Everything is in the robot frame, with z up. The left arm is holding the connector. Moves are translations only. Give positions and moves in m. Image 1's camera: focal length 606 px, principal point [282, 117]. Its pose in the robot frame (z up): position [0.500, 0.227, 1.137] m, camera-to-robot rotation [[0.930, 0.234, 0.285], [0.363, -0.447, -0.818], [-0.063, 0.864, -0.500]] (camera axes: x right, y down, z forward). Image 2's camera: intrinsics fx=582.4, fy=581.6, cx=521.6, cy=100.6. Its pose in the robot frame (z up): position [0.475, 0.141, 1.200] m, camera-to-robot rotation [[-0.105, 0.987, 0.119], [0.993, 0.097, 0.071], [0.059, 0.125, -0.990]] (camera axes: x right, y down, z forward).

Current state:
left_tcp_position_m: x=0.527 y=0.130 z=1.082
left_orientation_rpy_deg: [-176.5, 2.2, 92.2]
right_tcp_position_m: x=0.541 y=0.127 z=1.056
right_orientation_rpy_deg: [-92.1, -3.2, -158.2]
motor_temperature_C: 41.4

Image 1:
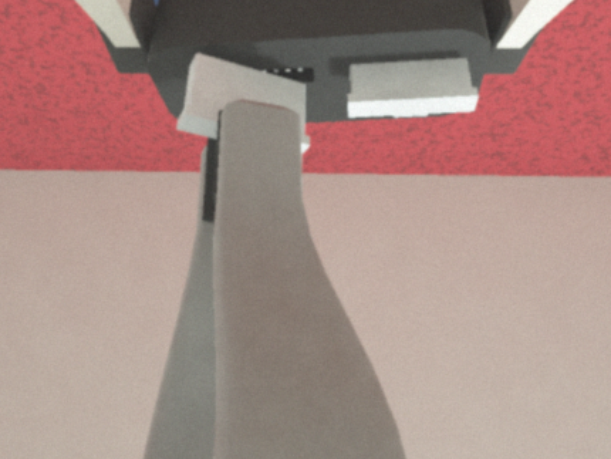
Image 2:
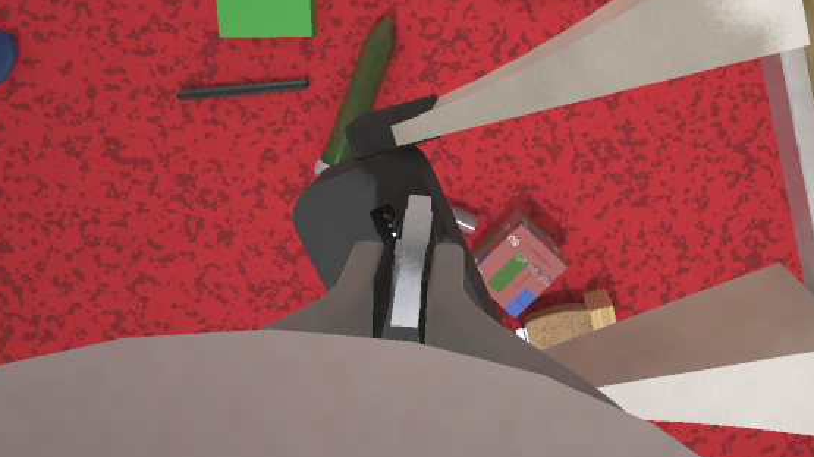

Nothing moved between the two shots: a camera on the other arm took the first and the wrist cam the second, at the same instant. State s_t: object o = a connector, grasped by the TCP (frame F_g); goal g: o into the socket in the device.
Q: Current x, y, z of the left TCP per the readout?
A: x=0.527 y=0.130 z=1.082
